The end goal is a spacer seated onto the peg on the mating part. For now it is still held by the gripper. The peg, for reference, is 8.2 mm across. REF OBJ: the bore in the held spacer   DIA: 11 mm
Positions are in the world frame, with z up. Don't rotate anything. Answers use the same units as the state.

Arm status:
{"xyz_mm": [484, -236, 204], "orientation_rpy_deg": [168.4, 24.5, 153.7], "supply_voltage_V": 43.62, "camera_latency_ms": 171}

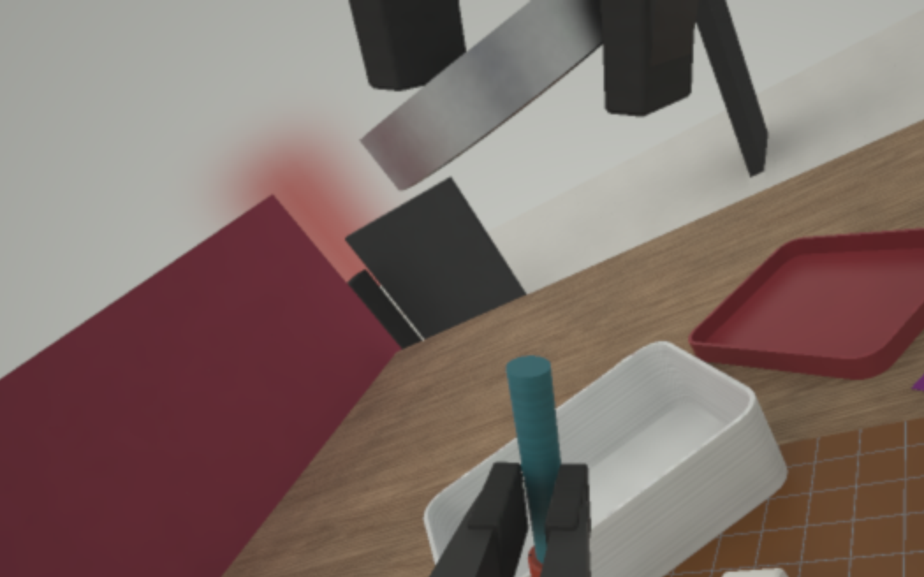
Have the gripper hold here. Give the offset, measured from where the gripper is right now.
[0, 0, 0]
